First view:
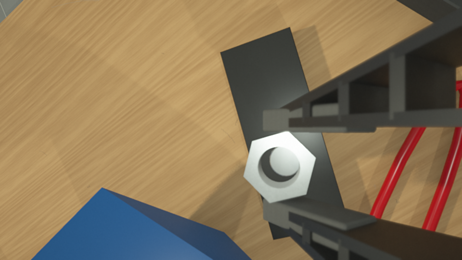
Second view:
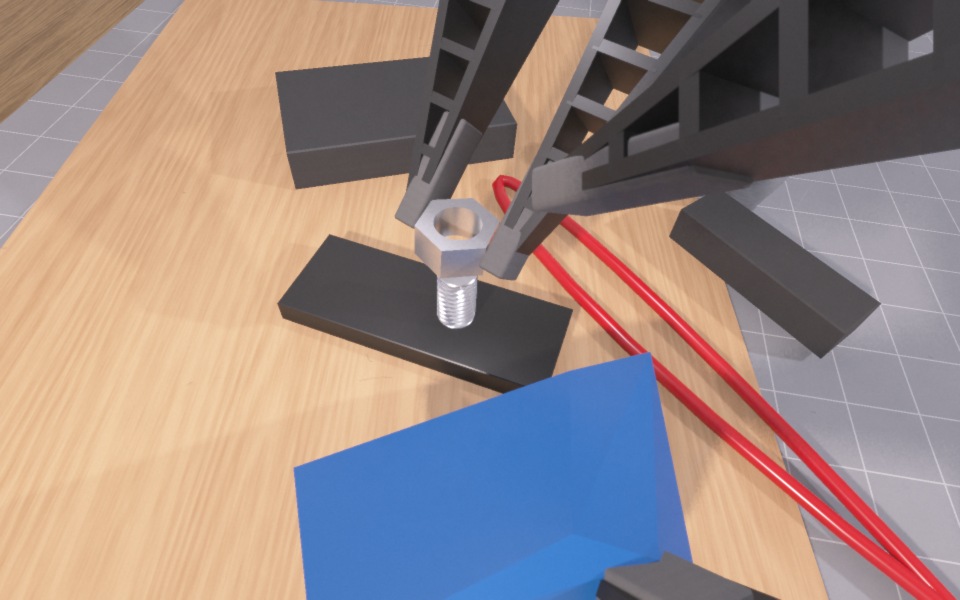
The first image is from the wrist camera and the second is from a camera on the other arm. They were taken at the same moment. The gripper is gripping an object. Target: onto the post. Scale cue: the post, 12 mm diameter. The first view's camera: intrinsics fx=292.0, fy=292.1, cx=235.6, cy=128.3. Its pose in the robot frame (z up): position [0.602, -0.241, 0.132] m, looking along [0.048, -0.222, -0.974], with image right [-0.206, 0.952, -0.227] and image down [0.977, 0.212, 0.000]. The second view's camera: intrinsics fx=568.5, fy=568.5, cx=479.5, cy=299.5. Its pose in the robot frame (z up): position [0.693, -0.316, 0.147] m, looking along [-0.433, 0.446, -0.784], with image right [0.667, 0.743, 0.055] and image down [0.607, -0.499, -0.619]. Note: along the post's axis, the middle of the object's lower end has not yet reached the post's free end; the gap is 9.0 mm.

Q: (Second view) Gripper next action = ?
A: Tilt the object's rear end 2° nearer to the camera, pivoting on its leading end. Shift the object 0.7 mm to the right and 1.1 mm further from the camera. Then push it straight on.
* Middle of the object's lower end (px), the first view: [279, 163]
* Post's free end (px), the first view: [285, 160]
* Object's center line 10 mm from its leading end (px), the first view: [278, 167]
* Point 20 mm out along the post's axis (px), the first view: [281, 167]
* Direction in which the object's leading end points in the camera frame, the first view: [0.18, 0.00, 0.98]
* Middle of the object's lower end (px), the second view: [455, 251]
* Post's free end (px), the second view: [457, 270]
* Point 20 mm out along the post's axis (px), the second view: [459, 219]
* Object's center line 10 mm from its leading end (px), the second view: [457, 223]
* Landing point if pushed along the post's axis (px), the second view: [455, 273]
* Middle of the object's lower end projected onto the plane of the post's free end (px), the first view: [281, 160]
